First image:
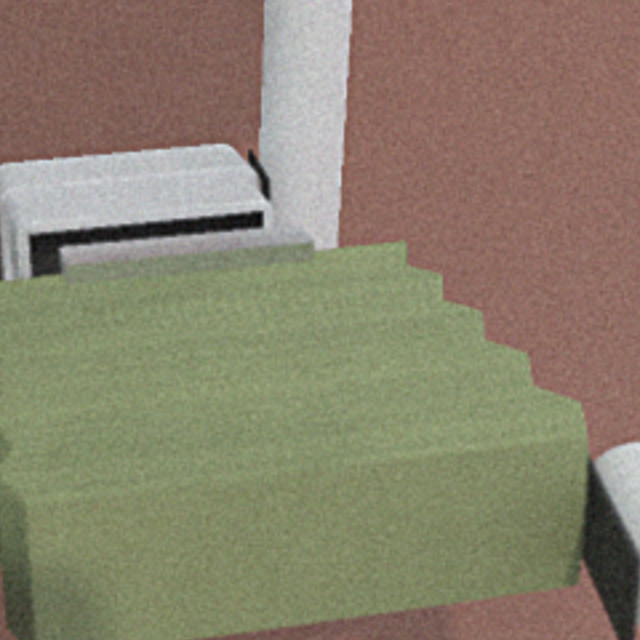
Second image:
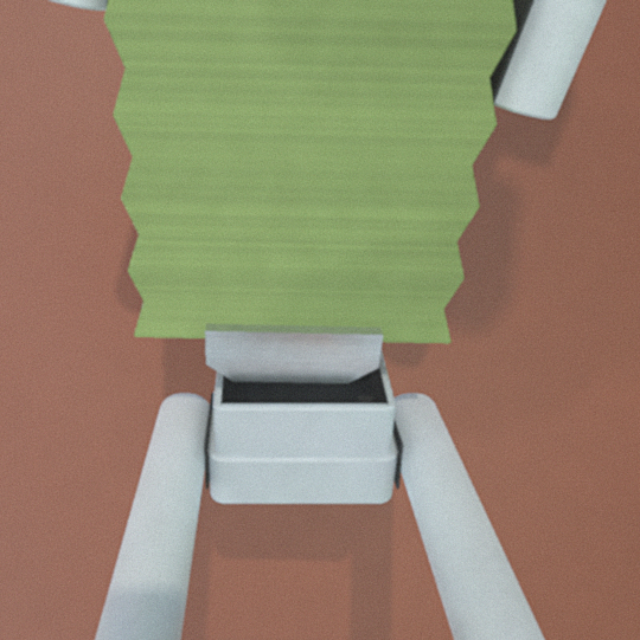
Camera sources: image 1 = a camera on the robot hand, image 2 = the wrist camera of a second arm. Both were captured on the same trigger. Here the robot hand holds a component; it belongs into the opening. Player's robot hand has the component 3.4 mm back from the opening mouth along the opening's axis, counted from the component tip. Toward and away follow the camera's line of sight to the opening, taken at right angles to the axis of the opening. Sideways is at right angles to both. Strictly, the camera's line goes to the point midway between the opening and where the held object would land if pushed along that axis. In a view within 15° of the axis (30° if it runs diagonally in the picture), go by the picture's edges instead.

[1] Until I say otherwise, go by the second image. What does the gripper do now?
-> Move the component 3 mm to the right and 1 mm further from the camera. Then slide it straight in.

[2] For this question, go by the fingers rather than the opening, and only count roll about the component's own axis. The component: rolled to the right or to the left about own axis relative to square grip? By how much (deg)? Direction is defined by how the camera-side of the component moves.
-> 0°

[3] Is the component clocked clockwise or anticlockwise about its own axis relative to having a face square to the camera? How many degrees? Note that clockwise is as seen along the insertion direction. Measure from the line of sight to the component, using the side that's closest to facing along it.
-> anticlockwise, 3°
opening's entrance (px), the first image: (150, 300)
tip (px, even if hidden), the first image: (175, 299)
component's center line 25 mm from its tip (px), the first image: (214, 368)
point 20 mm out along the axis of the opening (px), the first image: (182, 356)
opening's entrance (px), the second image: (302, 370)
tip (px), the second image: (289, 359)
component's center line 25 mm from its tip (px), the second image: (295, 246)
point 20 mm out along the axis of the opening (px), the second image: (305, 283)
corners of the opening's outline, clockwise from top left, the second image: (225, 341), (373, 341), (388, 404), (220, 404)
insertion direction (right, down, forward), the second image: [0.00, 0.84, 0.54]
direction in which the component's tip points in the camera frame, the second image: [-0.02, 0.83, 0.56]
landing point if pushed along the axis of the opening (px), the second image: (288, 373)
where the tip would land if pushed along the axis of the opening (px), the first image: (170, 291)
